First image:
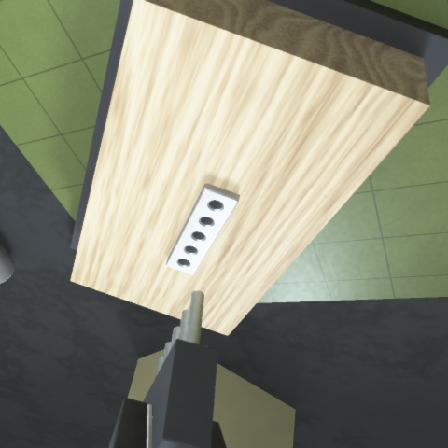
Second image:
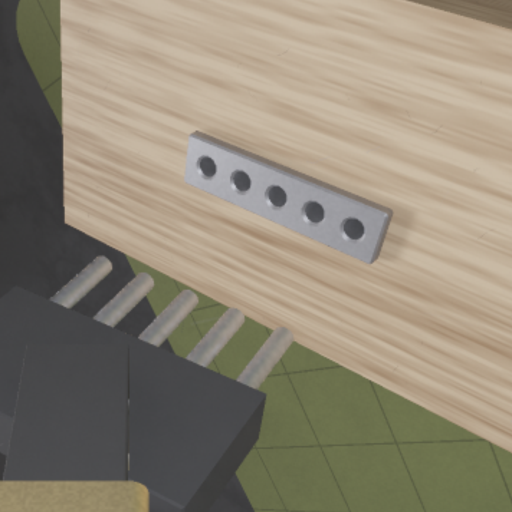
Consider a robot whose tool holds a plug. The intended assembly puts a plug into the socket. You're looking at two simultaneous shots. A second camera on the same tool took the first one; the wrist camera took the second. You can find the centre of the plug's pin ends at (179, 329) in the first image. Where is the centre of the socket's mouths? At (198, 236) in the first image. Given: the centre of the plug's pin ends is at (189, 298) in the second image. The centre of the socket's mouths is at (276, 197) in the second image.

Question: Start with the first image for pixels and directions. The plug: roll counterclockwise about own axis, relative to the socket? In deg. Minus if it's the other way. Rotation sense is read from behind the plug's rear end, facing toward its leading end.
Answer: 1.4
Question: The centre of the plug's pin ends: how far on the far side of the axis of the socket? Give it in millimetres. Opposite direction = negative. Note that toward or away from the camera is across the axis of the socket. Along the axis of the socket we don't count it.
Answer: -7
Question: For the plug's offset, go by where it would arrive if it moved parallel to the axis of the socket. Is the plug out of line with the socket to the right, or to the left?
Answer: right
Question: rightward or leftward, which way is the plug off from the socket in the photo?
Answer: rightward
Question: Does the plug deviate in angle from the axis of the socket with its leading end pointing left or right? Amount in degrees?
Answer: 4.5 deg left
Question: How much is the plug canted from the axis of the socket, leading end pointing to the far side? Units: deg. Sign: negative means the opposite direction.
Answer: 6.0
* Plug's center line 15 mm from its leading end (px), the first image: (171, 382)
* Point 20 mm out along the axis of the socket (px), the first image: (185, 289)
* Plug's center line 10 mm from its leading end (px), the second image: (155, 334)
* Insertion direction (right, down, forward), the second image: [0.63, -0.53, 0.57]
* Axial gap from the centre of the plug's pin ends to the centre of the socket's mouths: 36 mm
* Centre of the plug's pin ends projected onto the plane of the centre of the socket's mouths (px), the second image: (307, 209)
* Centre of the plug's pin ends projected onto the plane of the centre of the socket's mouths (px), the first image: (204, 224)
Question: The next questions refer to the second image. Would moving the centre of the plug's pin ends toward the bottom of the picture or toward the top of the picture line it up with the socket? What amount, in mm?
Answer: 5 mm up
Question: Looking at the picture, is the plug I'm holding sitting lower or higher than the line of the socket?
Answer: lower
